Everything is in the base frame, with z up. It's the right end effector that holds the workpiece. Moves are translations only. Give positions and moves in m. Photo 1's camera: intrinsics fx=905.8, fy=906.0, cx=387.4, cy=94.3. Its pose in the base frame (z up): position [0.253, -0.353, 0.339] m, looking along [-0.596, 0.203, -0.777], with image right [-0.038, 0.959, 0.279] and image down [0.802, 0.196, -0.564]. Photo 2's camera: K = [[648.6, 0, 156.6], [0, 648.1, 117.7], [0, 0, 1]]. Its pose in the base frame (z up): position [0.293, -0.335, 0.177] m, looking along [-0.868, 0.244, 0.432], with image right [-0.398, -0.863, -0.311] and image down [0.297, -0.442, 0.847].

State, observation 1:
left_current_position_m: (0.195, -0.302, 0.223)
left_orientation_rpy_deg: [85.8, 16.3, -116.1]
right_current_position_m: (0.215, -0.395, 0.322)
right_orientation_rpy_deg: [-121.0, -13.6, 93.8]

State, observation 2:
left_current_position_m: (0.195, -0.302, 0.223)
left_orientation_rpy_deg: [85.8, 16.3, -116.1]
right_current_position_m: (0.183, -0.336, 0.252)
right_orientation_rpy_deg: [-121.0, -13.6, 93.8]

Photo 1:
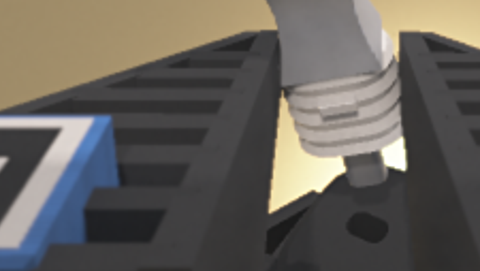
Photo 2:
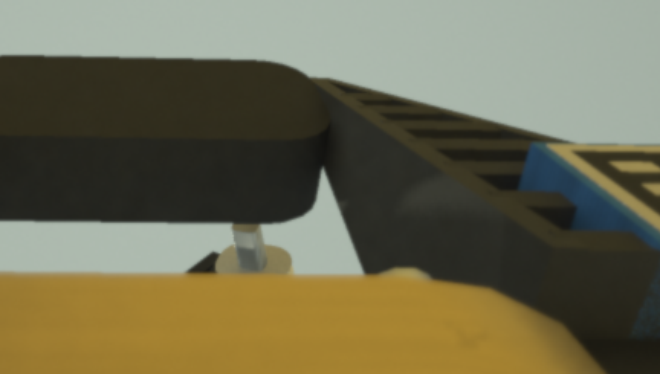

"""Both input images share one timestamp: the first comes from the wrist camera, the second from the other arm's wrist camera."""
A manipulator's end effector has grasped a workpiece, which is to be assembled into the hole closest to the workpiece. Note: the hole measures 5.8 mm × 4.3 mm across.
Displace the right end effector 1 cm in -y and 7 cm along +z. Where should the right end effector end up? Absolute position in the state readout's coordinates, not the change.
(0.183, -0.346, 0.322)
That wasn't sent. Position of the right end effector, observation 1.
(0.215, -0.395, 0.322)
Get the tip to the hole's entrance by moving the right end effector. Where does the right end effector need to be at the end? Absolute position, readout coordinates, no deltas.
(0.185, -0.333, 0.242)
